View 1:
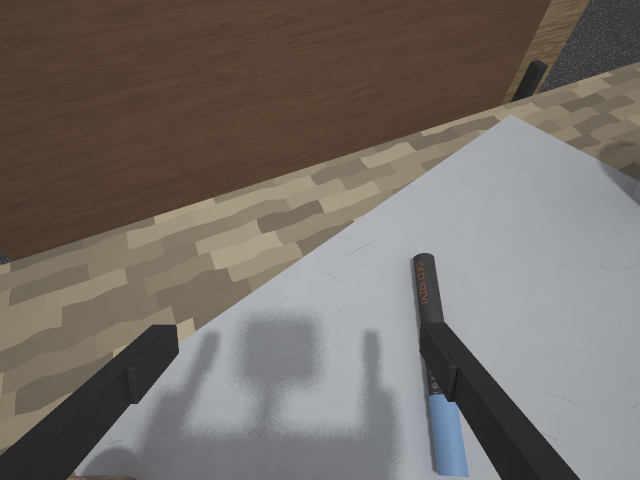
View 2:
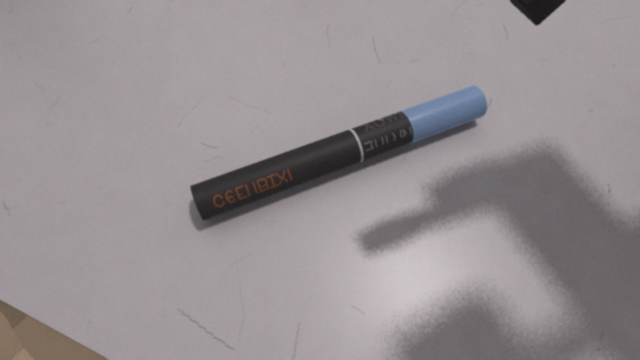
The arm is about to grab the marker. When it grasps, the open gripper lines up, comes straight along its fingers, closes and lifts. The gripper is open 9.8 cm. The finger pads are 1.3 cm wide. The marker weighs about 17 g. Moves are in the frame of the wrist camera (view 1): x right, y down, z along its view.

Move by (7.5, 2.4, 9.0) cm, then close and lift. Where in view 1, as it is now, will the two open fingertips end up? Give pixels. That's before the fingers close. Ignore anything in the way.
(346, 335) and (491, 333)

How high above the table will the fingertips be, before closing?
1.1 cm

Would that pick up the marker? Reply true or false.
true
